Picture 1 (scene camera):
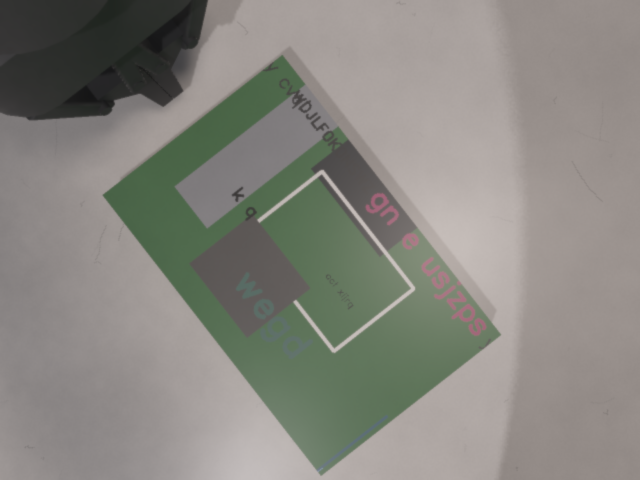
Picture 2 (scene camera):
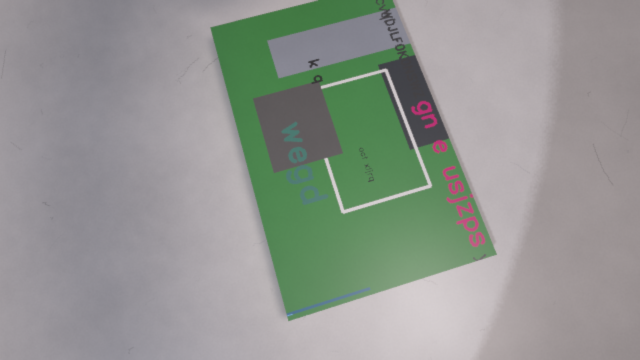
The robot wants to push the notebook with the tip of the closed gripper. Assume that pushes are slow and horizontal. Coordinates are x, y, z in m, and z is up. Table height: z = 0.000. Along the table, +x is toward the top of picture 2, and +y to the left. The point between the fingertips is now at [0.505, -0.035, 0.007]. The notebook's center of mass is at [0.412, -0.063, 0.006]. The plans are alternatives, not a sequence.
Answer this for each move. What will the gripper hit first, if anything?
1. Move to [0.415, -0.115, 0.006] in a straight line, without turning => The notebook
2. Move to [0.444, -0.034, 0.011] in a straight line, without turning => The notebook
